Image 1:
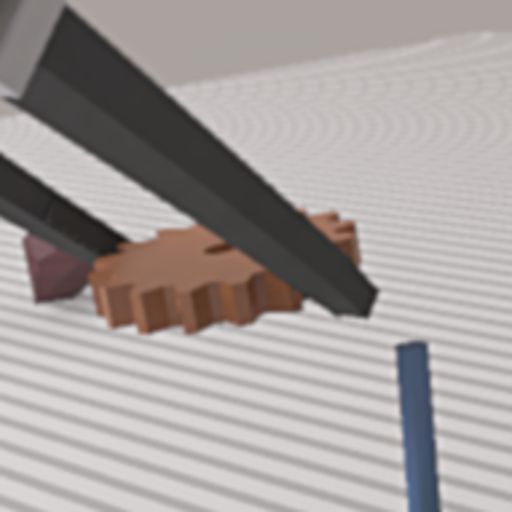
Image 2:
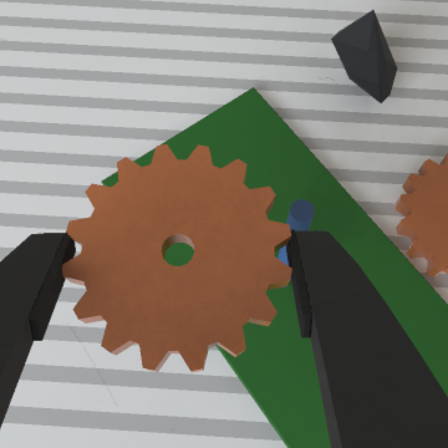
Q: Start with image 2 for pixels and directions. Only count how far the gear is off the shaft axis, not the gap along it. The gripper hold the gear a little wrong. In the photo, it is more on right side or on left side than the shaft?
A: Left side
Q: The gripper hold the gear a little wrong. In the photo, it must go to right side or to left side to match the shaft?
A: Right side
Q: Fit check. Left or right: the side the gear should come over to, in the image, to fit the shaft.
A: Right
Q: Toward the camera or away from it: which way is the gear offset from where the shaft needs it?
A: Toward
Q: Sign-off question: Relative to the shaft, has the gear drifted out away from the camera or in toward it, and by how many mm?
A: In toward the camera, 17.8 mm
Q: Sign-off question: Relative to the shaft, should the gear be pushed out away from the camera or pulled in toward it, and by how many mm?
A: Out away from the camera, 17.8 mm
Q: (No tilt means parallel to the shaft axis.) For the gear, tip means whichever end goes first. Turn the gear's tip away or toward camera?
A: toward
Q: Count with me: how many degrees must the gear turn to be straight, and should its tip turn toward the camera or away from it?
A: 6 degrees, toward the camera.
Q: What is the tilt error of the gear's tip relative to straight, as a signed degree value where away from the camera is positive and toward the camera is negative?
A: +6°
